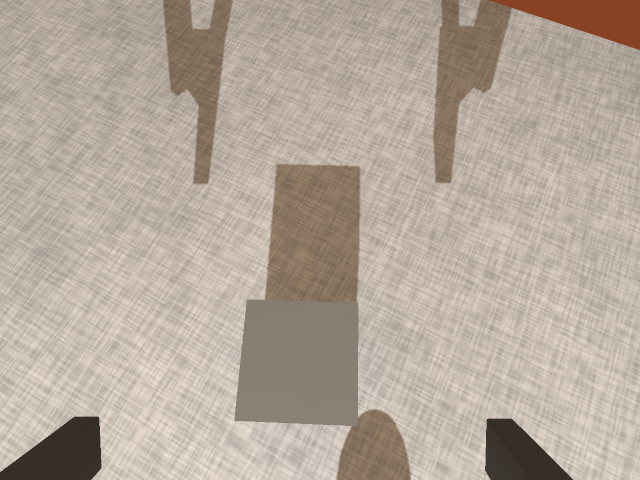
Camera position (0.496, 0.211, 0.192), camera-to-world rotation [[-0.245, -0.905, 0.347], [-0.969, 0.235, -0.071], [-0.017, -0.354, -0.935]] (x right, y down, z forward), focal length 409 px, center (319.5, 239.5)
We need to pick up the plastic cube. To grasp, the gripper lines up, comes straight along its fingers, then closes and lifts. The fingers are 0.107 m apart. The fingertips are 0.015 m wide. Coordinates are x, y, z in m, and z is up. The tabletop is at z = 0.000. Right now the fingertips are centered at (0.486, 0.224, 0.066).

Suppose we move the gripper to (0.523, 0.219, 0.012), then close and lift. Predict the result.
It's held firmly, and lifts cleanly.

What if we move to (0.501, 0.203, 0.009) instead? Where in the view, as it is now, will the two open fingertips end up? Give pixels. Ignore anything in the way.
(217, 377) and (469, 378)

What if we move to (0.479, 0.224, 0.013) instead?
(171, 448) and (443, 449)

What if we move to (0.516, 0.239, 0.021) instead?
(117, 361) and (382, 362)

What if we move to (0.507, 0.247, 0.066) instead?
(18, 387) and (383, 389)

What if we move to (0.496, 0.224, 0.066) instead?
(98, 407) and (473, 409)

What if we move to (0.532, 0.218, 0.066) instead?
(113, 284) and (449, 284)

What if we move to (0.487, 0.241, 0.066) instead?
(40, 456) and (428, 459)
